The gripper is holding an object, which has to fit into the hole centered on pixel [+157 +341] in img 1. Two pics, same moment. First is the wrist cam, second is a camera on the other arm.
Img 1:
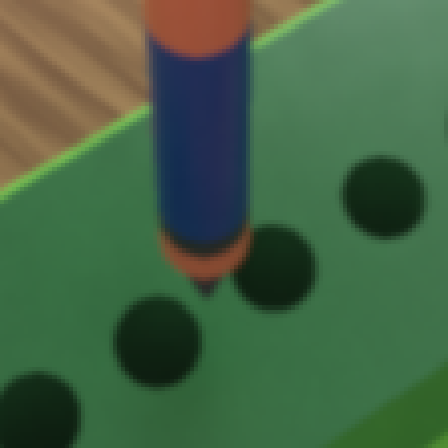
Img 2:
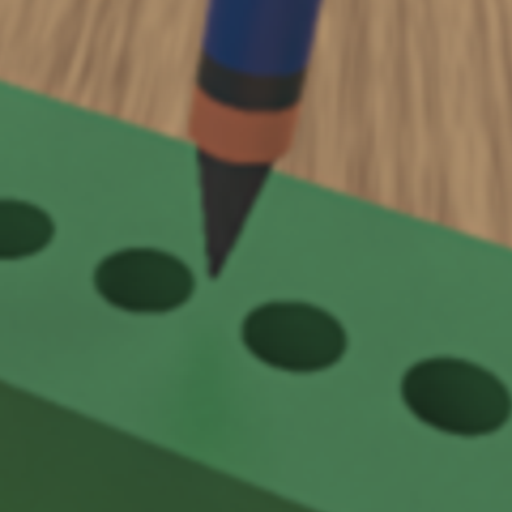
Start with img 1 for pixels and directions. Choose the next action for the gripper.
Tilt the object's back end 5.2 degrees closer to the camera, pivoting on its bottom. Move the object 4.6 mm left and 3.4 mm closer to the camera. Then guide it straight in.
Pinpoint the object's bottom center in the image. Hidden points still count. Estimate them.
(206, 296)
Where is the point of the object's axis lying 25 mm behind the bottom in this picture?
(202, 172)
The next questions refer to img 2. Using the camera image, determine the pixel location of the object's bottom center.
(213, 276)
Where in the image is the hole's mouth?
(144, 279)
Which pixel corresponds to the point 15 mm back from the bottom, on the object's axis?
(243, 114)
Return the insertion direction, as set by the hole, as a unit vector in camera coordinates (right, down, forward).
[-0.04, 0.80, 0.59]
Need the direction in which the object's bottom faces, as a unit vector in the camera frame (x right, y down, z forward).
[-0.10, 0.84, 0.54]
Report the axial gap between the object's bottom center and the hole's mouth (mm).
2.4
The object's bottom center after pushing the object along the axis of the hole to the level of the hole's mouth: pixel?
(210, 300)
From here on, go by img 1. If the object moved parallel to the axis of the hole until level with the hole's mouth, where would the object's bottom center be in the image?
(206, 304)
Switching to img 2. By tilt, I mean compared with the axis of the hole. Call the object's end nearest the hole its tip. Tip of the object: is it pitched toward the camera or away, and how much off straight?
Toward, 4.2°
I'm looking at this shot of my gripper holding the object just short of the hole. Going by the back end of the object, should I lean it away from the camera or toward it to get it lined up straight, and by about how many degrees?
Toward the camera, 4.2°
